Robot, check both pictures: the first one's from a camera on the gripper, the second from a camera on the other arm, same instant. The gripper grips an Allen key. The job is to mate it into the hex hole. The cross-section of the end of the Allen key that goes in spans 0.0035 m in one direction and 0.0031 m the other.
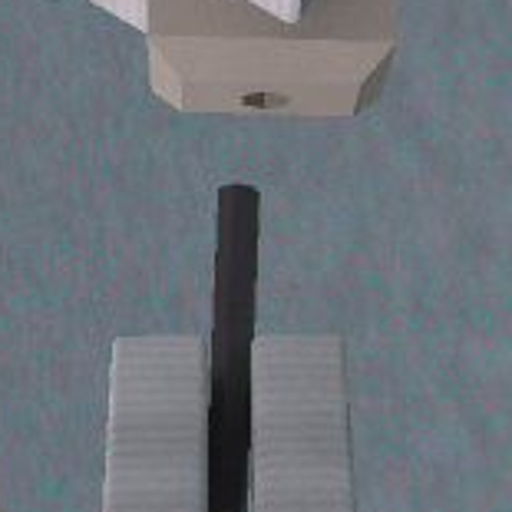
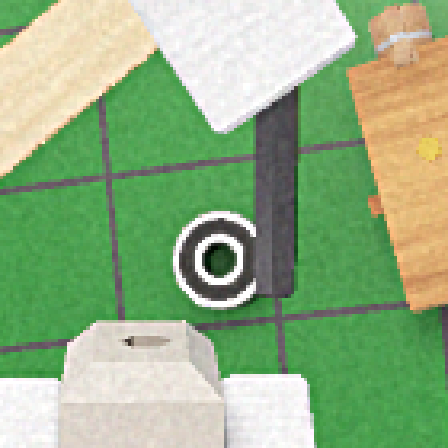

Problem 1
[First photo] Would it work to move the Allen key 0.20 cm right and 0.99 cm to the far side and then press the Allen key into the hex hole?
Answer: Not yet. That move goes the wrong way. Twist the Allen key 17 deg clockwise, as seen from its rear end. Shift the Allen key 0.20 cm right and 0.99 cm to the near side. Then guide it straight in.
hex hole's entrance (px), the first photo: (265, 100)
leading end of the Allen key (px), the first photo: (239, 188)
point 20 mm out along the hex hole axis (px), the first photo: (263, 357)
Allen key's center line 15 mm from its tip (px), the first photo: (231, 369)
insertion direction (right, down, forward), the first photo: [0.00, -0.99, 0.16]
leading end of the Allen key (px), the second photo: (275, 293)
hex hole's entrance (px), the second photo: (146, 341)
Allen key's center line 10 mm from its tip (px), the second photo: (276, 164)
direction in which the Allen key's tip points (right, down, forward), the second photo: [0.00, 0.95, 0.32]
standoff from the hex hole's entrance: 0.41 cm
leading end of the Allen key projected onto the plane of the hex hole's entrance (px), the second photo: (274, 345)
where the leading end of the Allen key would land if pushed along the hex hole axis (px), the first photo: (239, 139)
